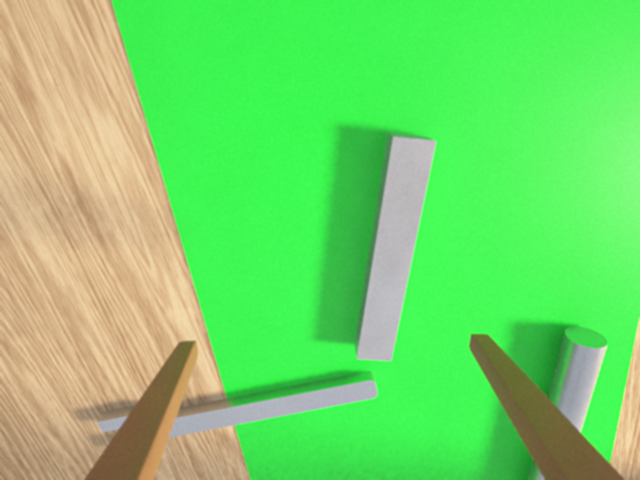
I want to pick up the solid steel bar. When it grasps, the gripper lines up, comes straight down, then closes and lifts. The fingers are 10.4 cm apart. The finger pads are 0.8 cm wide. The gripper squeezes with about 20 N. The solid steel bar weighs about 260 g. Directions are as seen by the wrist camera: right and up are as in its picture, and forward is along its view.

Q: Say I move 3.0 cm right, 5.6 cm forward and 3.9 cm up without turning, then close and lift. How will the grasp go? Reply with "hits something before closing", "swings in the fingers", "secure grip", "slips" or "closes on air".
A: secure grip

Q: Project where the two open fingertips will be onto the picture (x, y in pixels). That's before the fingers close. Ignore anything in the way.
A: (288, 242) and (488, 238)
